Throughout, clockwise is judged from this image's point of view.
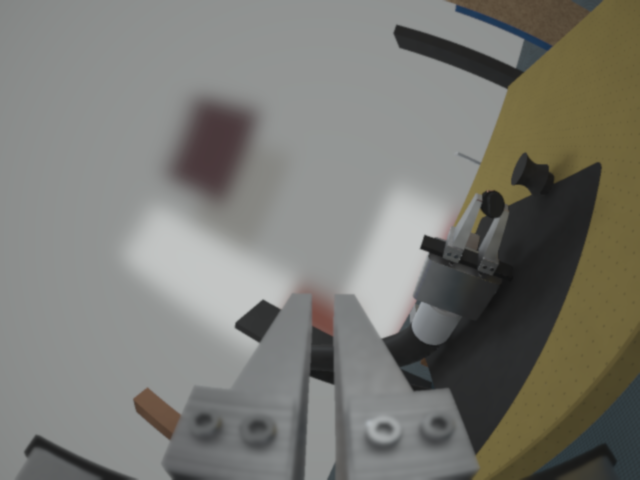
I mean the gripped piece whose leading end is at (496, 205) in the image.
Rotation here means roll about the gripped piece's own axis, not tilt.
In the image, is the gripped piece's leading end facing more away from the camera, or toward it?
toward

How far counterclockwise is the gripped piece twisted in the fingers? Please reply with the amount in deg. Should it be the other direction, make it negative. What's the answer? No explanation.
20

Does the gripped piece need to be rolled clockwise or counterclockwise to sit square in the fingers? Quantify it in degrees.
20° clockwise
